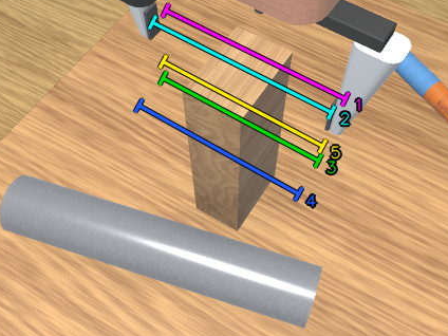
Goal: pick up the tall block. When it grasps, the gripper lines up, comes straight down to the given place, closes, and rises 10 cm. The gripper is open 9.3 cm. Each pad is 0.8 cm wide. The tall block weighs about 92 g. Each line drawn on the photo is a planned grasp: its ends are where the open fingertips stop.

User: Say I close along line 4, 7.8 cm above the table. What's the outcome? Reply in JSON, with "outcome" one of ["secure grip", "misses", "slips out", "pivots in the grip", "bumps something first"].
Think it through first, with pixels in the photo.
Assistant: Open fingertips: (138, 105) and (298, 194)
Way in: clear.
The fingers overlap it by 3.4 cm from their tips.
Width at the pads: 2.9 cm
Once gripped, the pads press on it head-on.
Weight: about 92 g
Center of mass: (237, 141), 2.2 cm horizontally from the middle of where it's gripped
The pads can hold that.
Answer: {"outcome": "secure grip"}
